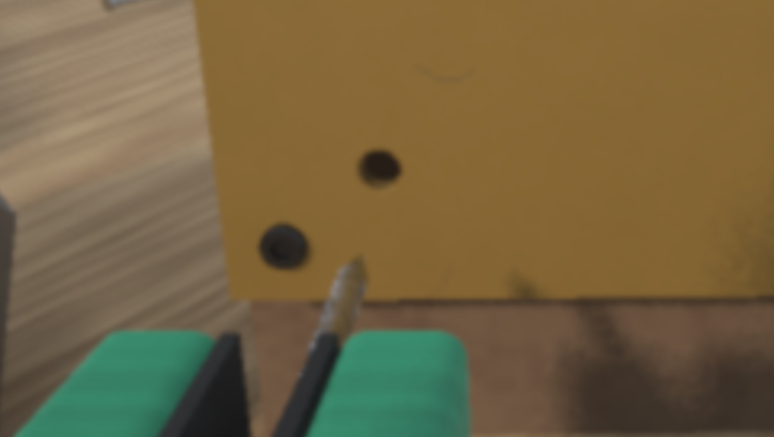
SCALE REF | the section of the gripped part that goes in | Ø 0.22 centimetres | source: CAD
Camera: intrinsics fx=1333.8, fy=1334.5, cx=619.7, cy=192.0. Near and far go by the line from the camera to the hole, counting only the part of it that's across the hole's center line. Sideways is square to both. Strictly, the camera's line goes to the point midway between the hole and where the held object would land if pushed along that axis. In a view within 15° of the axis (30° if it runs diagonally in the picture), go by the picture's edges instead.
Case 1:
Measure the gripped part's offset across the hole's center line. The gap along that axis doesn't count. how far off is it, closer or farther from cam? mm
closer, 2 mm

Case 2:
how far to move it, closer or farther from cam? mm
farther, 2 mm

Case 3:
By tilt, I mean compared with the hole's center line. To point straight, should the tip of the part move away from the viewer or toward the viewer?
away

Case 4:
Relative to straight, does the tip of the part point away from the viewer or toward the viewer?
toward

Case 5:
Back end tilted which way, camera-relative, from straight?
Away from the camera.

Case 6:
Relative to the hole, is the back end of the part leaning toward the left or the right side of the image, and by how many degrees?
Toward the right side, 2 degrees

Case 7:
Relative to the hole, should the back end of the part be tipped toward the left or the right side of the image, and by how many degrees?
Toward the left side, 2 degrees

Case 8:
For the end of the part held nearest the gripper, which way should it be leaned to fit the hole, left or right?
left

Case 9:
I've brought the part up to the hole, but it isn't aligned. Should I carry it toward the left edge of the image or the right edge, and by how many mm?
The left edge, 2 mm

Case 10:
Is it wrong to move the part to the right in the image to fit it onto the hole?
Yes

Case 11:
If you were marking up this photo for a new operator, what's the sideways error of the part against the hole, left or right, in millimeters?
Right, 2 mm
